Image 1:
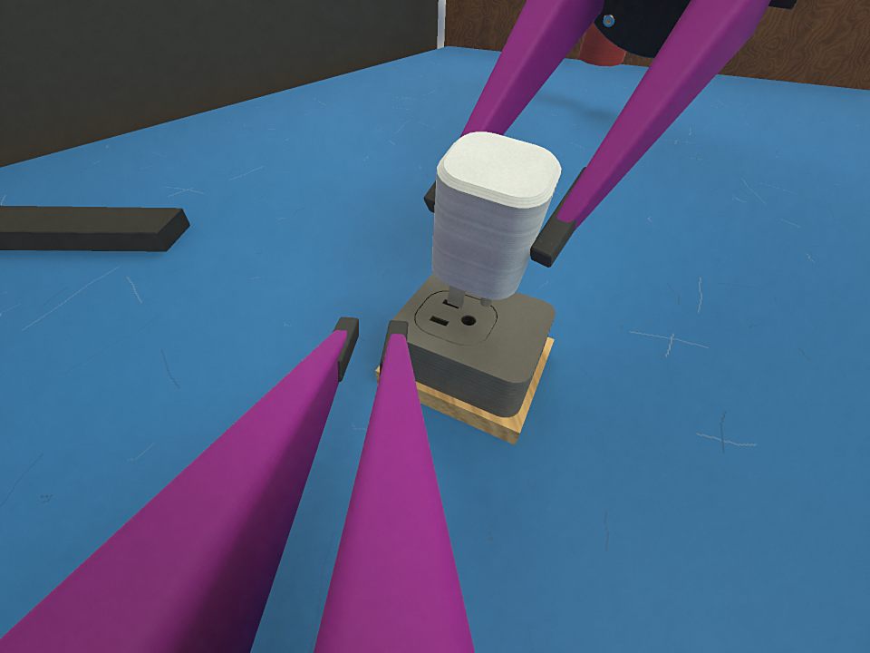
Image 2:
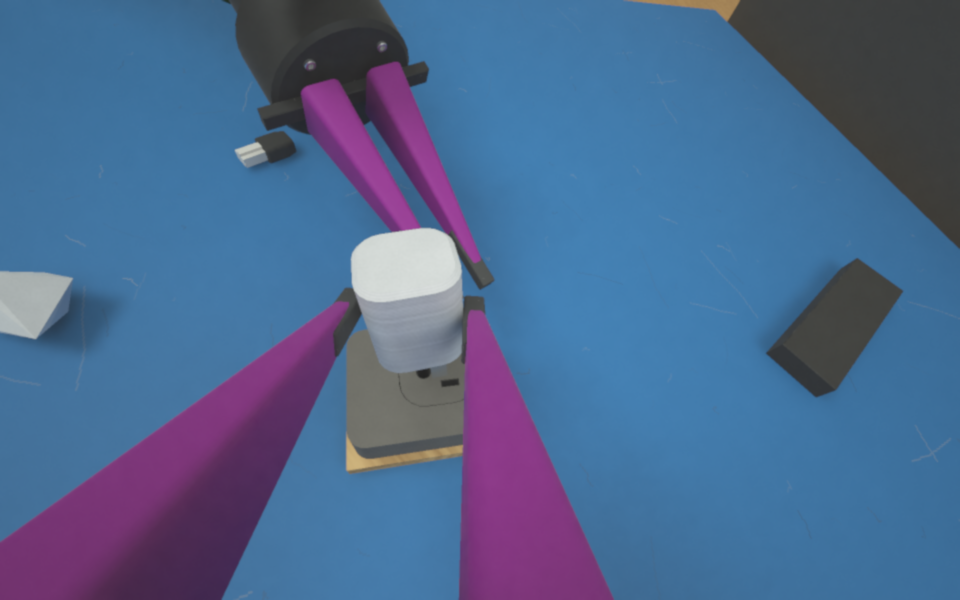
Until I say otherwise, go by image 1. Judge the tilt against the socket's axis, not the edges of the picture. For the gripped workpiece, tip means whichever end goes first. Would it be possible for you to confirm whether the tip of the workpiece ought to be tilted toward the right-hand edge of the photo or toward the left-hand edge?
It ought to be tilted toward the right-hand edge.
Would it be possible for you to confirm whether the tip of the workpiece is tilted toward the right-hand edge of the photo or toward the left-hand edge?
It is tilted toward the left-hand edge.
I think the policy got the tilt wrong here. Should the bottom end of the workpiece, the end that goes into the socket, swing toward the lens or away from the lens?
toward
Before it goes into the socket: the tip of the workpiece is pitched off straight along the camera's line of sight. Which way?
Away from the lens
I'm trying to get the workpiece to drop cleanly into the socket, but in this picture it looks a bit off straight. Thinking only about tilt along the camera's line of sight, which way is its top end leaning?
Toward the camera
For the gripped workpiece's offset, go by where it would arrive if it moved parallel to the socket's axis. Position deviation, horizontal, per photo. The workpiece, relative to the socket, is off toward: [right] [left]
Right
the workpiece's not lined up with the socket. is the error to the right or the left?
to the right
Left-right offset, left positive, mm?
-6 mm
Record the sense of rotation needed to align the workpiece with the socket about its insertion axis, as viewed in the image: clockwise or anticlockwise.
clockwise
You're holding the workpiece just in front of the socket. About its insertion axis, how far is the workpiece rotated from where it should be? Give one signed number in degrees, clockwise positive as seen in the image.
-3°
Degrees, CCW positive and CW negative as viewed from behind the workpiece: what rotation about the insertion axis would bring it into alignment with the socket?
-3°
